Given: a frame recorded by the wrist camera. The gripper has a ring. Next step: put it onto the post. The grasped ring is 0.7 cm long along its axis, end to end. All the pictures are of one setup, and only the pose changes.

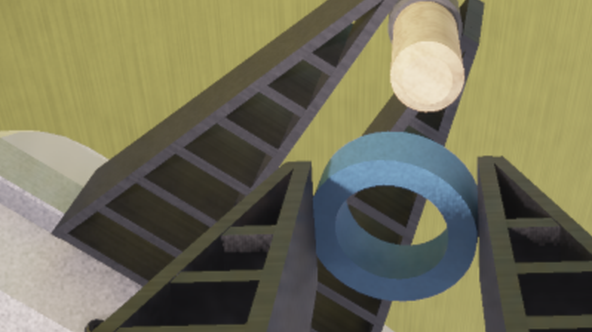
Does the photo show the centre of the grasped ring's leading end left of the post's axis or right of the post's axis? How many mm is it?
left, 3.8 mm

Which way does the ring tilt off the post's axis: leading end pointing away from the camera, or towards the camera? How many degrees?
towards, 12 degrees

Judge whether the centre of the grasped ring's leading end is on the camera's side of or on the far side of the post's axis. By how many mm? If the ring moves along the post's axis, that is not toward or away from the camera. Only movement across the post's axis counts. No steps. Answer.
far side, 12.4 mm
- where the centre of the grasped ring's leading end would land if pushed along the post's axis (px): (400, 163)
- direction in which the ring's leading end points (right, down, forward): [0.15, -0.38, 0.91]
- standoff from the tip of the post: 11.9 mm

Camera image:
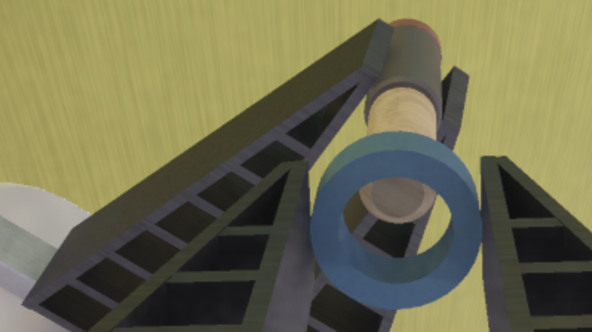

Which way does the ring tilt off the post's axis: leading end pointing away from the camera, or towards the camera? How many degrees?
away, 2 degrees

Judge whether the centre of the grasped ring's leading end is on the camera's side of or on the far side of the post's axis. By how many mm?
far side, 1.7 mm
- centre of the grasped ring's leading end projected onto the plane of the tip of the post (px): (397, 205)
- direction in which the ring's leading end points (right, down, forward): [0.00, -0.19, 0.98]
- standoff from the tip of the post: 0.6 mm

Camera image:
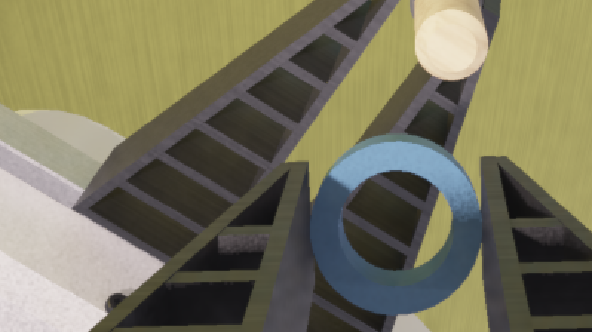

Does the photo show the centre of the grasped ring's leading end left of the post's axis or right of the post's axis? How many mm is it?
left, 8.3 mm

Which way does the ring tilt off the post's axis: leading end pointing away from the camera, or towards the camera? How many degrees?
away, 13 degrees

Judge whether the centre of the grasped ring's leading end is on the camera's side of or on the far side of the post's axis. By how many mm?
far side, 18.2 mm
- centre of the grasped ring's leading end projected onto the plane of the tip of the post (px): (398, 171)
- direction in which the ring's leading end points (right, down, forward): [0.00, 0.03, 1.00]
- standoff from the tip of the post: 14.2 mm

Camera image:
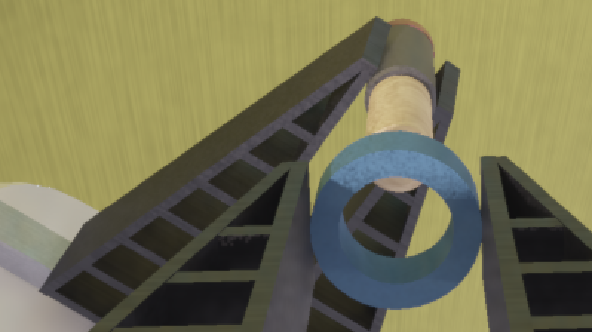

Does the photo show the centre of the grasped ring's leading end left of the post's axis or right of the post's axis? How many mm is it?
0.0 mm

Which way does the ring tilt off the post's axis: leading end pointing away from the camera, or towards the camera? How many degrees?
0 degrees

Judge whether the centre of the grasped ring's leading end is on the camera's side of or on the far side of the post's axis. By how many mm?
0.0 mm
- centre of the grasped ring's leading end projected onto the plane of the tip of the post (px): (398, 163)
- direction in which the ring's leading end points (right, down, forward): [0.00, -0.19, 0.98]
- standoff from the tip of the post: 14.4 mm

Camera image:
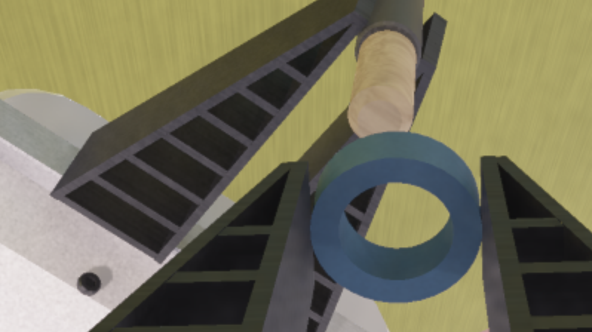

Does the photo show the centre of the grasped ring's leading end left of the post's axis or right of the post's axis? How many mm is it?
right, 3.6 mm

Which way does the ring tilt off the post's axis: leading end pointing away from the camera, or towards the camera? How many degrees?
towards, 2 degrees

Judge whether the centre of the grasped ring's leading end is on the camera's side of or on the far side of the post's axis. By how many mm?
camera's side, 3.3 mm
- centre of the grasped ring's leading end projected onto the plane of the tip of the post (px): (404, 103)
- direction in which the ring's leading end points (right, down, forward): [0.01, -0.34, 0.94]
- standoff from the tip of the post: 28.6 mm

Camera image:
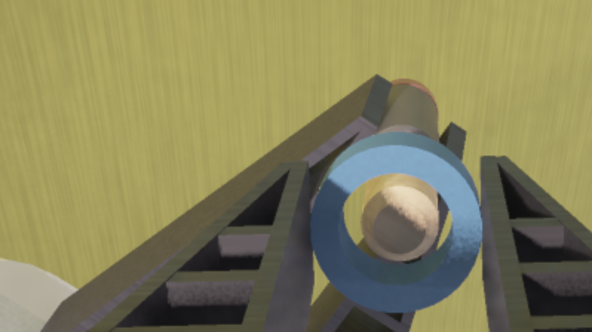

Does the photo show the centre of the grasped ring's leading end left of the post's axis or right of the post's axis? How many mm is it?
left, 0.3 mm

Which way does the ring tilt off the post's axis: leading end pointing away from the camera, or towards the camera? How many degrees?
away, 2 degrees

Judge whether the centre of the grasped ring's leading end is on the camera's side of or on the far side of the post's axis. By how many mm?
camera's side, 2.6 mm
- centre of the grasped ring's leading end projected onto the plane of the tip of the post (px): (398, 209)
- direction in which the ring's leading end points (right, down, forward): [0.04, -0.08, 1.00]
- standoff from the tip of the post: 0.6 mm

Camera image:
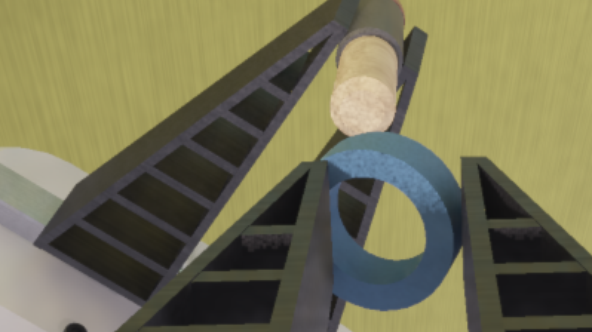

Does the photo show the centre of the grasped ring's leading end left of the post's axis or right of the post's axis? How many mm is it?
right, 5.0 mm

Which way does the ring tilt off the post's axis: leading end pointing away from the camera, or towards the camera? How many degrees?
towards, 2 degrees

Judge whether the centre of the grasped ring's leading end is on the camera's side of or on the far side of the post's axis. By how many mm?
far side, 2.5 mm
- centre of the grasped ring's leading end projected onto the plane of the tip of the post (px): (392, 129)
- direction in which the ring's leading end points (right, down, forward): [0.31, -0.18, 0.93]
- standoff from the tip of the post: 28.1 mm

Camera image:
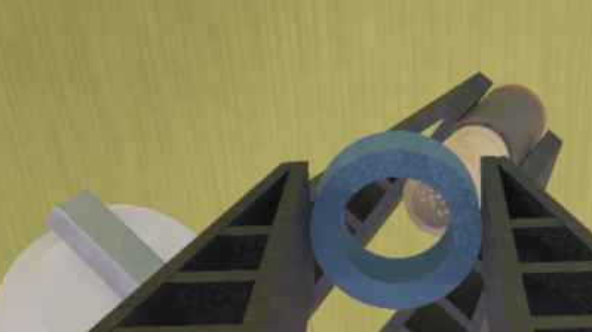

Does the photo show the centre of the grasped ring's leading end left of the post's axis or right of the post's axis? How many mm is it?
left, 4.2 mm

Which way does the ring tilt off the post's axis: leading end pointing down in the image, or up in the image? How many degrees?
up, 9 degrees

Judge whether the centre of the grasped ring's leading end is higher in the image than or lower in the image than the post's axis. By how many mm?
higher, 0.3 mm
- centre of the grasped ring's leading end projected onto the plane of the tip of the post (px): (406, 198)
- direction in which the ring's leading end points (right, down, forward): [0.00, -0.19, 0.98]
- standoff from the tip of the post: 4.4 mm
